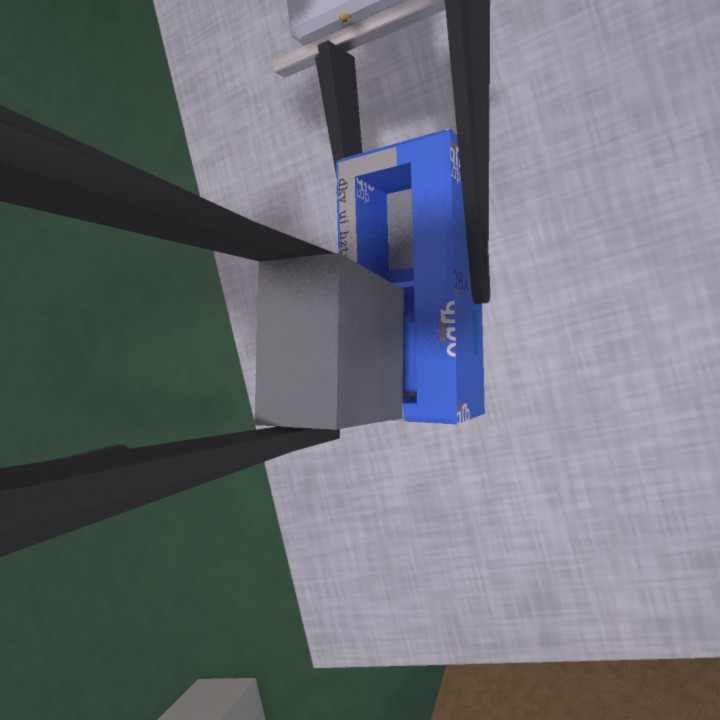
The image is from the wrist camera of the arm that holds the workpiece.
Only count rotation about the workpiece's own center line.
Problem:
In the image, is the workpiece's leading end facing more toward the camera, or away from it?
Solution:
away
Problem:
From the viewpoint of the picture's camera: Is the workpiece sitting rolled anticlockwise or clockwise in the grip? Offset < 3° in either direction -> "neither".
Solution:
neither
